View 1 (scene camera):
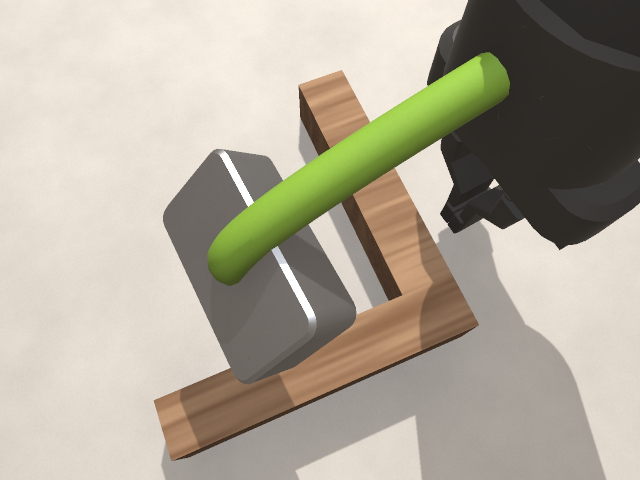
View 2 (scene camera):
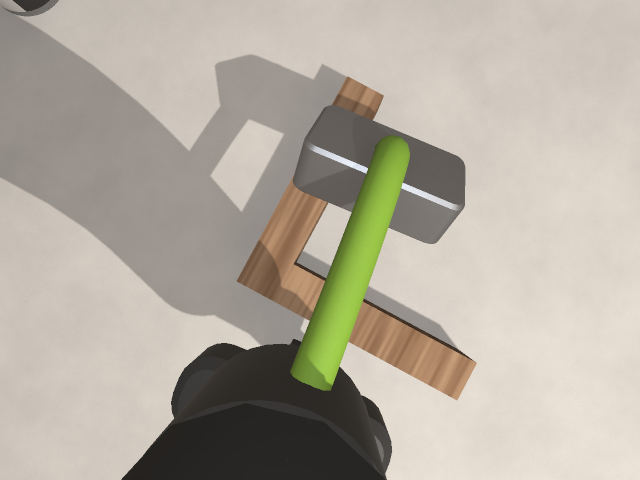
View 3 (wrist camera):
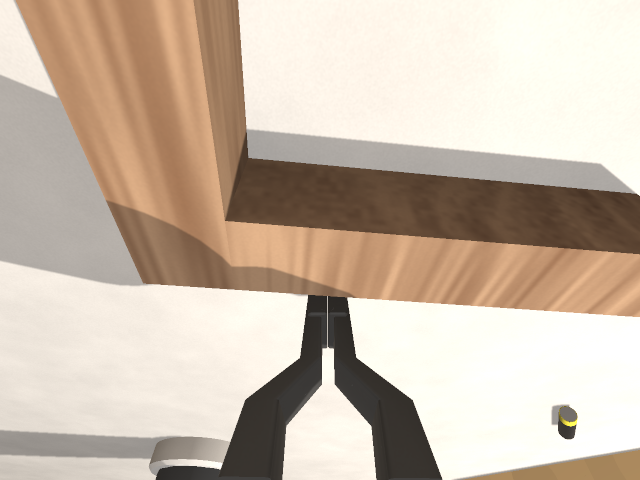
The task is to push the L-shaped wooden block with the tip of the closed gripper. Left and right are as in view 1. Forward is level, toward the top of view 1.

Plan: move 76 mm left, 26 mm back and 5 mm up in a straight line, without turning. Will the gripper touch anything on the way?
Yes.
